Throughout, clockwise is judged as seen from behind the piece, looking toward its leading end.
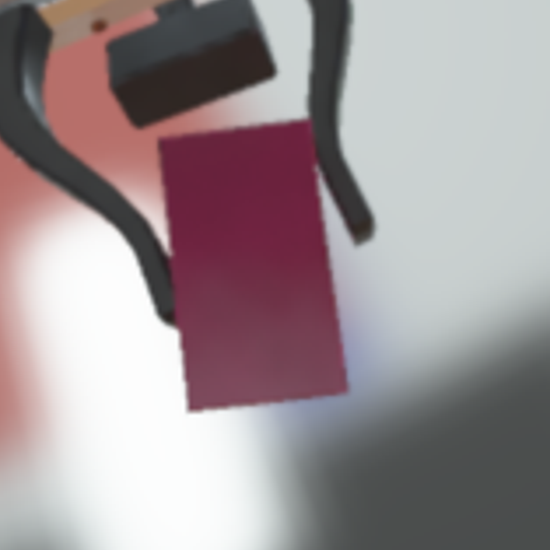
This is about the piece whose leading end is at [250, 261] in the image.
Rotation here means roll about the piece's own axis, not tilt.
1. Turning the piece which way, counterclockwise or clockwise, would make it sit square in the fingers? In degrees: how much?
17° clockwise
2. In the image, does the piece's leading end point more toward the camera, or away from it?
toward
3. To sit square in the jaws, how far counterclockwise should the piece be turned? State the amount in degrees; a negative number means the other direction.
-17
